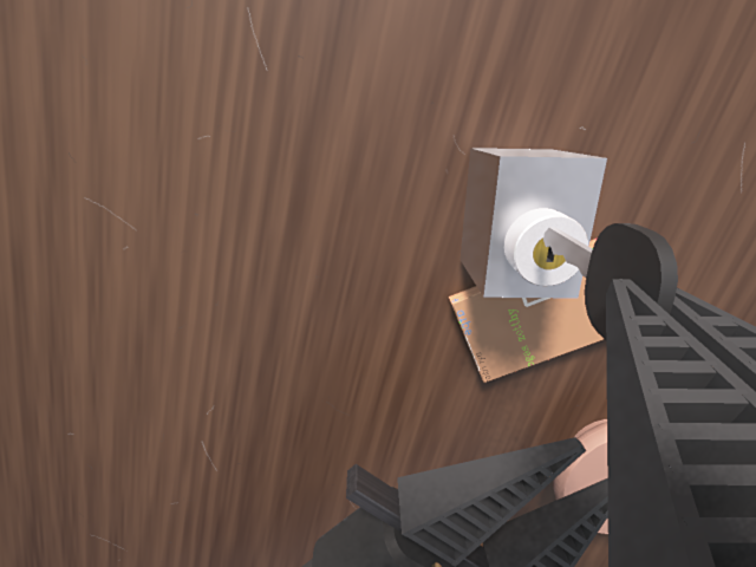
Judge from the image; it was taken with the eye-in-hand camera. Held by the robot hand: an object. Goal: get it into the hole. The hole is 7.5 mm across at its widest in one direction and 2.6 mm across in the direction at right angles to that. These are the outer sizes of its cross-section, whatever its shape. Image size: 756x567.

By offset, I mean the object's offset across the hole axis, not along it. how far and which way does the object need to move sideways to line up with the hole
5.1 mm right

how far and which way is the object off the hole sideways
5.1 mm left

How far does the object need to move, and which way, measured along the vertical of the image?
7.6 mm toward the bottom

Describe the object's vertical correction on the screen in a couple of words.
Move it down

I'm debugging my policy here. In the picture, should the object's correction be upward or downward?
Downward
